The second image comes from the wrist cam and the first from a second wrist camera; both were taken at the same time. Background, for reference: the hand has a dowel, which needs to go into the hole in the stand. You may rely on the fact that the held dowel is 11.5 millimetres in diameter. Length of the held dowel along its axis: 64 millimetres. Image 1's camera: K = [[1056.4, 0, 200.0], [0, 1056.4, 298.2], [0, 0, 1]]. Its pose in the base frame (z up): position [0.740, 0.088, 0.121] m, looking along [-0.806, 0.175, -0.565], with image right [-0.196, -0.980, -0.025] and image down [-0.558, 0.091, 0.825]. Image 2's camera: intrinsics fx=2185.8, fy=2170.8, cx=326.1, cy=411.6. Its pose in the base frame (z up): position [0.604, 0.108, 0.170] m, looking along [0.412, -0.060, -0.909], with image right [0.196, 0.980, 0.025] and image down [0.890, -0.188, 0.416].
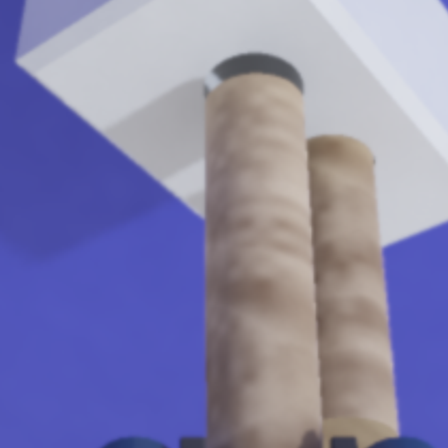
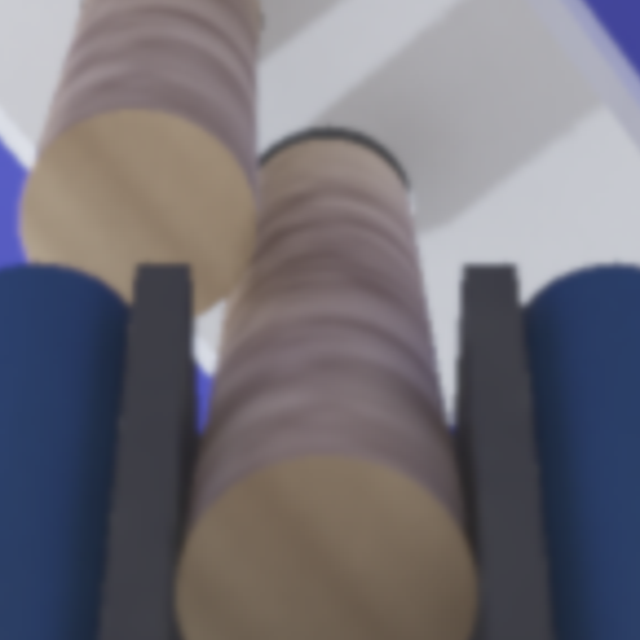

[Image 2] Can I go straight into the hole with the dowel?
Not yet. Tilt the dowel's tail end 7° away from the viewer, pivoting on its tip. Then push it straight in.
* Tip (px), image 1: [254, 106]
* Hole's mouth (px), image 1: [253, 90]
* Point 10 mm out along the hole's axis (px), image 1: [254, 154]
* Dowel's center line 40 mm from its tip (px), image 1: [263, 431]
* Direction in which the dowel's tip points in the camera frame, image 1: [0.00, -0.89, 0.46]
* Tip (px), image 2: [326, 224]
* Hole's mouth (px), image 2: [326, 210]
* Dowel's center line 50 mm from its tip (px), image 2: [326, 474]
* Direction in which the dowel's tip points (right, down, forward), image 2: [0.00, -0.30, 0.95]
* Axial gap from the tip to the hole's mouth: 3 mm
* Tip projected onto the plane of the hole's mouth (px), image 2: [325, 211]
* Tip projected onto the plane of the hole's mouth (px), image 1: [254, 89]
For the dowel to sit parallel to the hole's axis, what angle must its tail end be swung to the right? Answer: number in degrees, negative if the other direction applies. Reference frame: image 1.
-1
